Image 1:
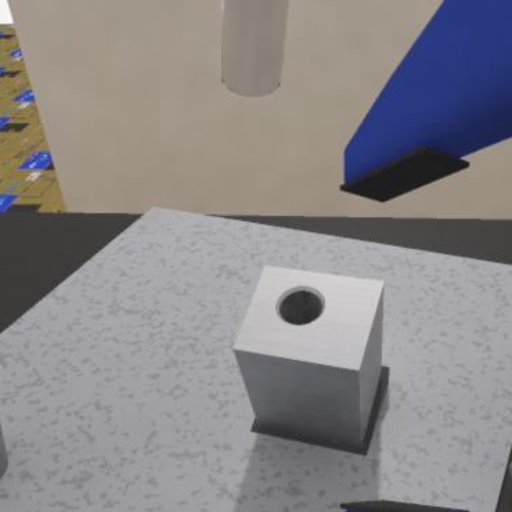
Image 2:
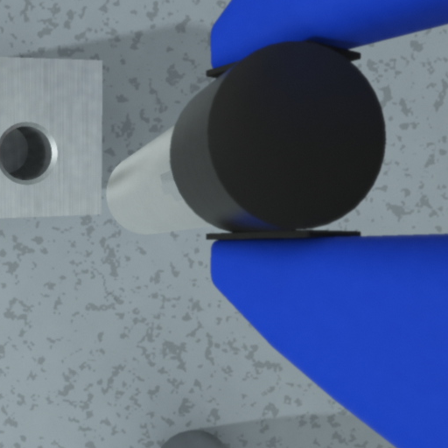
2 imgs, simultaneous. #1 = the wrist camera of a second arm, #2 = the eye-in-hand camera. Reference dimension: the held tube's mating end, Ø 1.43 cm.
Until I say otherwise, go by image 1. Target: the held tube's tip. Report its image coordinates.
(250, 82)
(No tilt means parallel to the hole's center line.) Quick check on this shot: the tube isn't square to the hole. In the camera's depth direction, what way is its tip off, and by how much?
Toward the camera, 6°
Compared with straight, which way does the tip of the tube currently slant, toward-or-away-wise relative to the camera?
Toward the camera
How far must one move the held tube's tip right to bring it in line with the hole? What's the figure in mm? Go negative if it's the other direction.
3.6
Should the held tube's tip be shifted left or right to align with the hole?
Right
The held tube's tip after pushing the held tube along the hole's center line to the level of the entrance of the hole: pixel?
(289, 306)
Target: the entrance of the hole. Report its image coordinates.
(300, 305)
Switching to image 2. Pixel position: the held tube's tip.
(144, 194)
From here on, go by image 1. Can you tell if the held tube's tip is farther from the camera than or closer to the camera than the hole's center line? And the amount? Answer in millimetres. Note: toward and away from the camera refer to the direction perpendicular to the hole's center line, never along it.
Farther, 0.6 mm
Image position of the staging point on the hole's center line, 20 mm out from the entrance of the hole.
(294, 265)
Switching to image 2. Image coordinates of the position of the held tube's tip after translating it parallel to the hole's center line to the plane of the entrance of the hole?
(30, 166)
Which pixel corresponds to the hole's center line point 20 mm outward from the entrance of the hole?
(46, 157)
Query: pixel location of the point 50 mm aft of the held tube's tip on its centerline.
(240, 157)
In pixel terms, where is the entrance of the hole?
(27, 153)
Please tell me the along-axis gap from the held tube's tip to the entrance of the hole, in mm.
82.6 mm
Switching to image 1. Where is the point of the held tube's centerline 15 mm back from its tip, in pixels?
(255, 11)
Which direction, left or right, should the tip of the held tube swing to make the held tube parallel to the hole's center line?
Right
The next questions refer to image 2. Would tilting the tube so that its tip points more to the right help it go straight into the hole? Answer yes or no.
no
